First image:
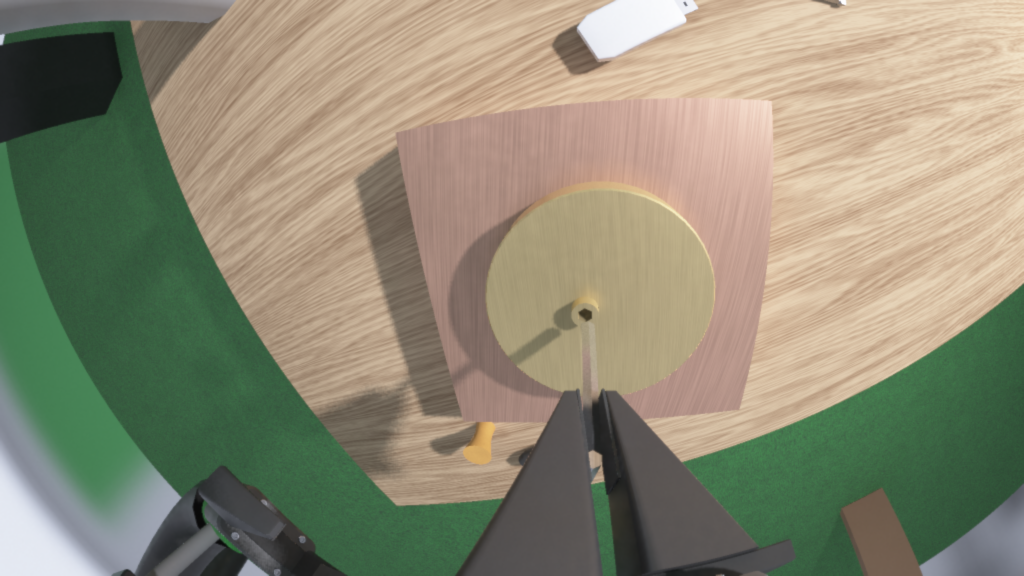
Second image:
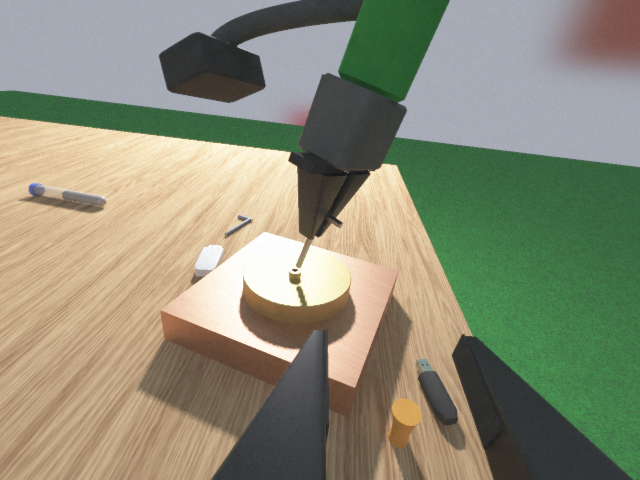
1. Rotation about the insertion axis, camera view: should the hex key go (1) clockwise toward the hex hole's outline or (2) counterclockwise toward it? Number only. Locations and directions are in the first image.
2
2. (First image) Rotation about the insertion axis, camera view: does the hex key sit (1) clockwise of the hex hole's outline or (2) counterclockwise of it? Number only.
1
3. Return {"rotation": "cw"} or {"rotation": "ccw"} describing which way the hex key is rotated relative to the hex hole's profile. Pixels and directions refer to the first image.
{"rotation": "cw"}
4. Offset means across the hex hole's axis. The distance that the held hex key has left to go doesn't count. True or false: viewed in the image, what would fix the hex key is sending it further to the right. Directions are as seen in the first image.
False
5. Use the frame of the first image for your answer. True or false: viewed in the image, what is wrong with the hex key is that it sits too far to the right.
True
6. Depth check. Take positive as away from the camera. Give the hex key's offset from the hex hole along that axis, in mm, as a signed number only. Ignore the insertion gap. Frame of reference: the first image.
+2.2
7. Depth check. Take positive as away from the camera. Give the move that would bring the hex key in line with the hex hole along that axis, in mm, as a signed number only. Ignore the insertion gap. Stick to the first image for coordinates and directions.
-2.2
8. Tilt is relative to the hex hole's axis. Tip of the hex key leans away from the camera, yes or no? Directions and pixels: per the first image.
No
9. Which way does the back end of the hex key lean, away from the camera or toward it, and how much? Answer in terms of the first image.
Away from the camera, 15 degrees.
